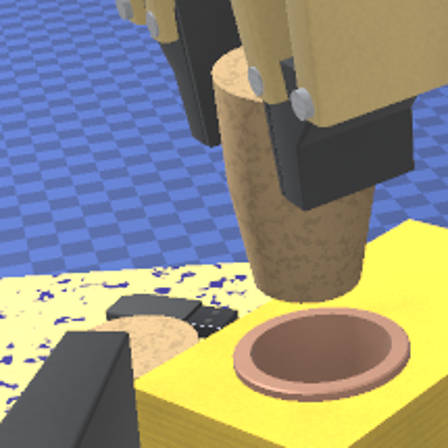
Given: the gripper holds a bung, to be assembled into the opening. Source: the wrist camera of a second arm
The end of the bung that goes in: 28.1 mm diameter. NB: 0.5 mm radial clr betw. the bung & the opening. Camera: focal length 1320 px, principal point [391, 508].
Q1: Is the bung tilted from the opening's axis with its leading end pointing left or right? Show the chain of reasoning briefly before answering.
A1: Leading end at [307, 275]
10 mm back along its center line: [305, 229]
If it were straight, that would be at [302, 228]
The difference has a component of 2.0 px right
At about 5.16 px/mm, that's 2.0 / 5.16 = 0.4 mm
Its rear end leans asin(0.4 / 10) = 2° that way, so its leading end points left
=> left

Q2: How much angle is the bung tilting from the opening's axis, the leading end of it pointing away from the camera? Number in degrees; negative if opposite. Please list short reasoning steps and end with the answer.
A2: If it were straight, the bung would be seen about 65° from end-on
It's seen about 60° from end-on
Its rear end leans 65 - 60 = 5° closer to the camera, so its leading end points farther from the camera
=> 5

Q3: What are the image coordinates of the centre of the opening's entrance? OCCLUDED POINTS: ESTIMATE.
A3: [321, 347]

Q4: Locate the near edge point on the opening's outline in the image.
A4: [324, 382]

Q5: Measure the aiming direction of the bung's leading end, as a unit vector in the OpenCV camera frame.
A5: [0.01, 0.76, 0.65]

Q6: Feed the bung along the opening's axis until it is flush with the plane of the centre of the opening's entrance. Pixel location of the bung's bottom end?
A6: [314, 342]

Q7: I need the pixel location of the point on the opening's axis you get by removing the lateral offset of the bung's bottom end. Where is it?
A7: [314, 278]
